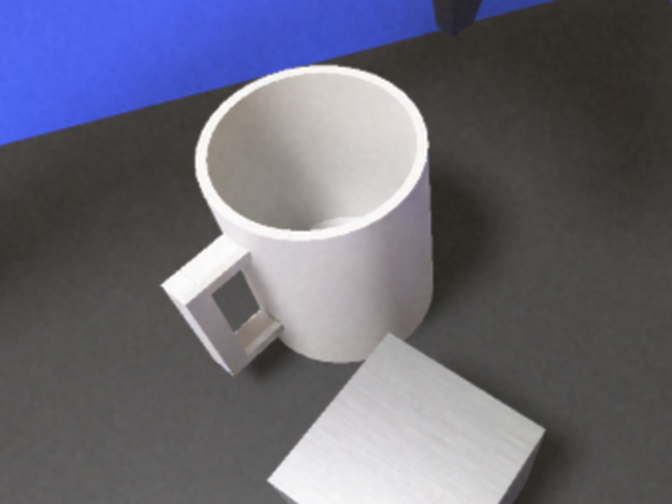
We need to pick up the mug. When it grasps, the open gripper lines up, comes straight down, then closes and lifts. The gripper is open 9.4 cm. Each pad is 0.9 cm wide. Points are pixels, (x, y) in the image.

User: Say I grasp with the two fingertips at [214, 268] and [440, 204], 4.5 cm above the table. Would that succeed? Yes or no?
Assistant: Yes
